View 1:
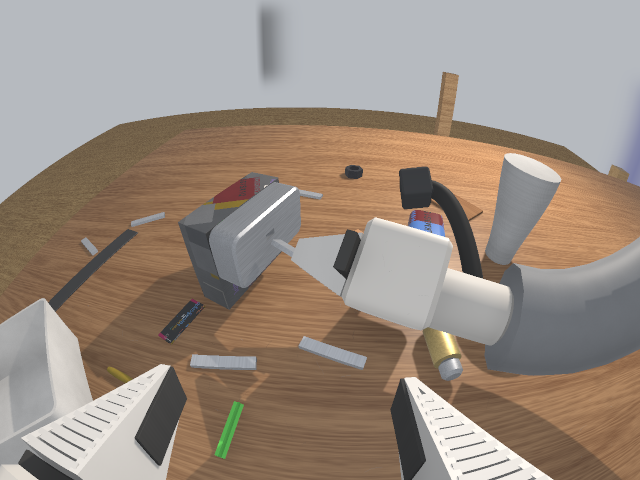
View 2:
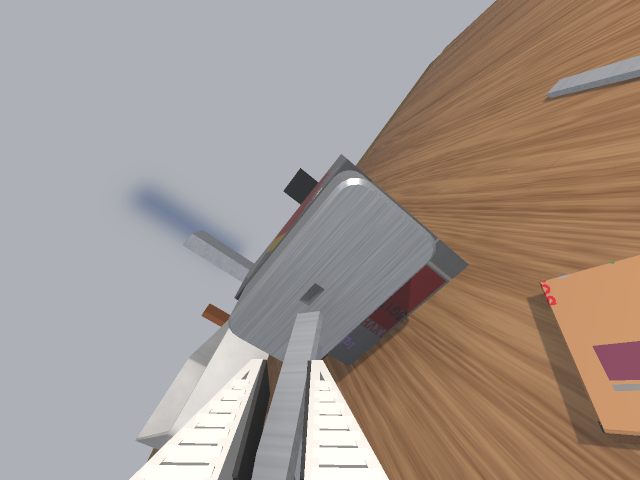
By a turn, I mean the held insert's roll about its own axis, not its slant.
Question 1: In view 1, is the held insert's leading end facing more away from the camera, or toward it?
away
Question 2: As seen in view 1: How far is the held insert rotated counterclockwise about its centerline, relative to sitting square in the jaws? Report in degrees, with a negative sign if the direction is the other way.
22.1
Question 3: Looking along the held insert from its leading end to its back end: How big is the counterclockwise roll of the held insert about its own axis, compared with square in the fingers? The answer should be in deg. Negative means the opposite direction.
-22.1
